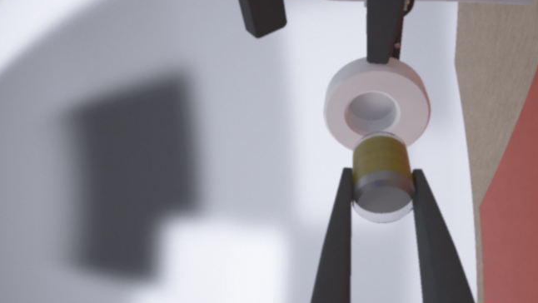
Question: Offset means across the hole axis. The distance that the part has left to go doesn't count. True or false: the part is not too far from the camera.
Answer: True
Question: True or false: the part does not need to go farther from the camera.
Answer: False
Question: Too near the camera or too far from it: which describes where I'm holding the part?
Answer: Too near the camera.
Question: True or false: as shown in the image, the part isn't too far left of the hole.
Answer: True
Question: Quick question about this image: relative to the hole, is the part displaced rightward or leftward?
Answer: It's displaced rightward.
